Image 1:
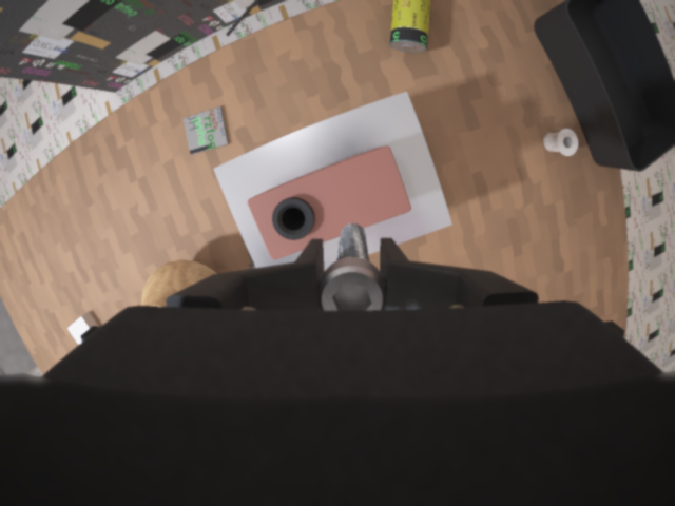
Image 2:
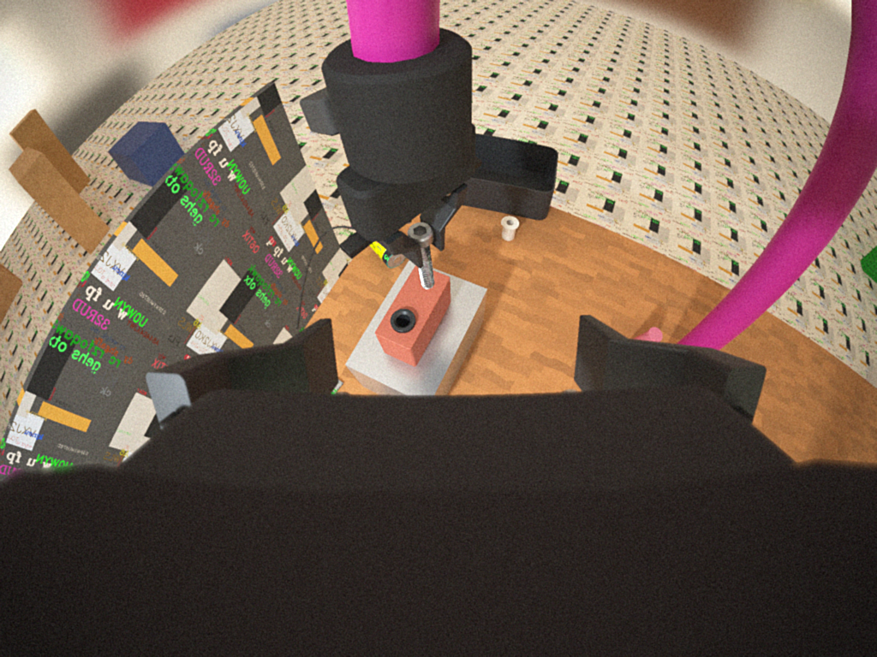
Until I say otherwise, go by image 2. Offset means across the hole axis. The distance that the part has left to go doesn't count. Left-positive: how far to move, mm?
29 mm

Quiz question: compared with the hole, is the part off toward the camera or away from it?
Away from it

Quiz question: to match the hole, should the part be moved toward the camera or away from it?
Toward it

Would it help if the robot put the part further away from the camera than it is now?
No
